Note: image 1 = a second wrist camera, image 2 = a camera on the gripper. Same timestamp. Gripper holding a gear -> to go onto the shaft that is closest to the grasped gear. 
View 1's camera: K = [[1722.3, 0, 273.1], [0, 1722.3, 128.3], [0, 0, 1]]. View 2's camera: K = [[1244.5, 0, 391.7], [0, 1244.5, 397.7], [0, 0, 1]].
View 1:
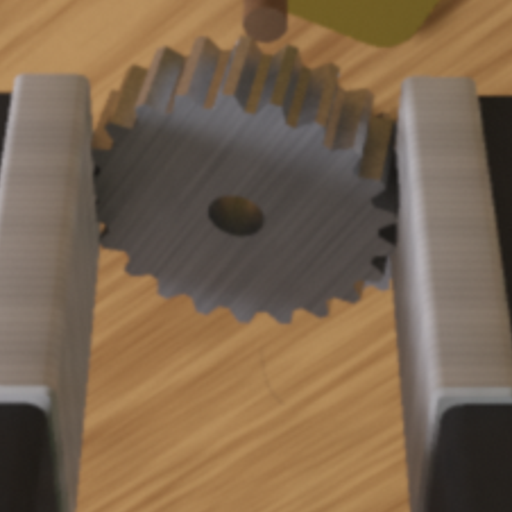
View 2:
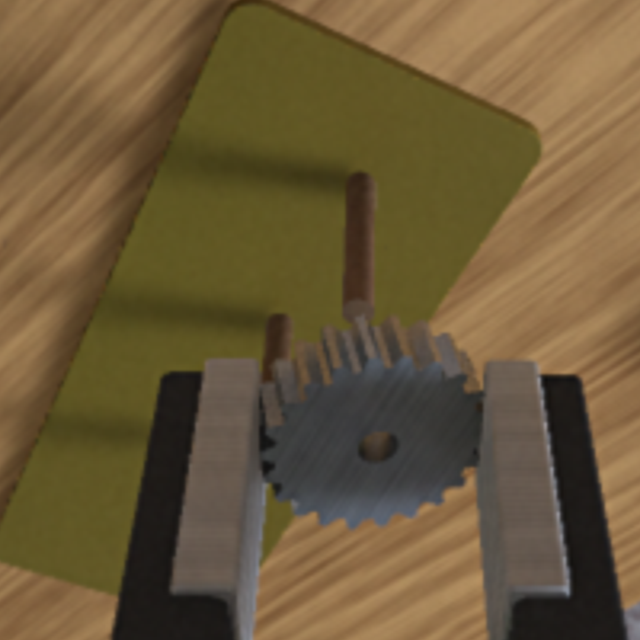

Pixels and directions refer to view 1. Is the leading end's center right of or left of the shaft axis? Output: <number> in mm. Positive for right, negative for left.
-1.3
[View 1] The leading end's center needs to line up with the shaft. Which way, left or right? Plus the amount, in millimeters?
1.3 mm right
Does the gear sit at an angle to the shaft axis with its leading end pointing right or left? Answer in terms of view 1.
Right
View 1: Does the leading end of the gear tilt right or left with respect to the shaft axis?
Right
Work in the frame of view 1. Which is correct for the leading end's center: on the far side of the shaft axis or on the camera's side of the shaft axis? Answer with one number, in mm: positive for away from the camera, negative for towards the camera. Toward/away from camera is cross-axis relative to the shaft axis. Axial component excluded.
0.3
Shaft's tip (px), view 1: (265, 25)
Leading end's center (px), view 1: (253, 156)
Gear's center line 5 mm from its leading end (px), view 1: (243, 189)
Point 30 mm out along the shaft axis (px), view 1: (266, 212)
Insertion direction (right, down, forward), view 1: [-0.01, -0.68, 0.74]
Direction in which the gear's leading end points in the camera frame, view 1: [0.19, -0.67, 0.72]
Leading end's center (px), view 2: (365, 405)
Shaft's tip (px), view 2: (358, 312)
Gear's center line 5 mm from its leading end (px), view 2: (372, 428)
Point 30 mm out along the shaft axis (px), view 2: (355, 448)
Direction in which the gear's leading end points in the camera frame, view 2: [-0.21, -0.66, 0.72]
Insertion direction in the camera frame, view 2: [-0.01, -0.68, 0.73]
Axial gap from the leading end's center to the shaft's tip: 21.4 mm
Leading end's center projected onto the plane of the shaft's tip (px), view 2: (366, 311)
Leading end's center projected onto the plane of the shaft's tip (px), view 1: (253, 27)
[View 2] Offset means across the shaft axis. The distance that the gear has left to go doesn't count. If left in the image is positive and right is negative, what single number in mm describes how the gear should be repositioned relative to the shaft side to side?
+1.3 mm
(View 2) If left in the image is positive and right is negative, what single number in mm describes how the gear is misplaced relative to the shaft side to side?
-1.3 mm
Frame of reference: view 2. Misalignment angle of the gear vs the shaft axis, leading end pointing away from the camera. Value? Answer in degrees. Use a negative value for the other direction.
1
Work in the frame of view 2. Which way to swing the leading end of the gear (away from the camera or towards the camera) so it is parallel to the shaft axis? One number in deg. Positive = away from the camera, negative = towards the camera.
-1
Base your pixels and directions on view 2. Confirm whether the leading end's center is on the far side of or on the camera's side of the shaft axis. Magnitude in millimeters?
0.3 mm to the camera's side
